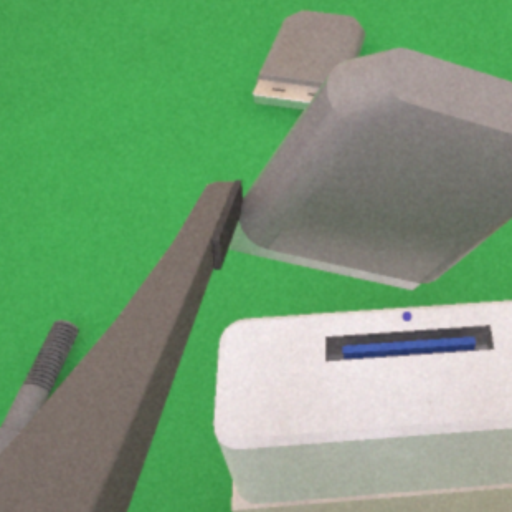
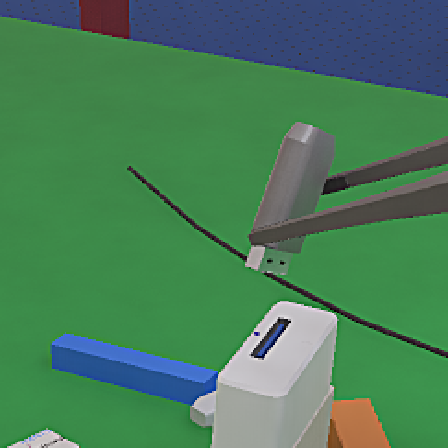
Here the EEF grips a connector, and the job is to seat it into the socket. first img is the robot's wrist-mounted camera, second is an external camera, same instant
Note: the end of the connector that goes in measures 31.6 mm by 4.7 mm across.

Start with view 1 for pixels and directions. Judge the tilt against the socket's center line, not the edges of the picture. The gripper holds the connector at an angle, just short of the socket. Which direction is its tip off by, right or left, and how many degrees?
Left, 25 degrees
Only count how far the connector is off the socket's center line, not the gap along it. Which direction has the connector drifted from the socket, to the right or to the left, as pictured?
It has drifted to the left.
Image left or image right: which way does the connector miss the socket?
Image left
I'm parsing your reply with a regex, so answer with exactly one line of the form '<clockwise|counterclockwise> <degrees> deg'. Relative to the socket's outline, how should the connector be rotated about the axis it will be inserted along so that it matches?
counterclockwise 4 deg
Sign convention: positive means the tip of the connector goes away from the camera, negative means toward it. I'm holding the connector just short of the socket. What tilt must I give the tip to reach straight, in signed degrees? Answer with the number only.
-7
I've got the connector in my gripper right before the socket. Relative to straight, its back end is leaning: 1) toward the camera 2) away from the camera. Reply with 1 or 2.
1
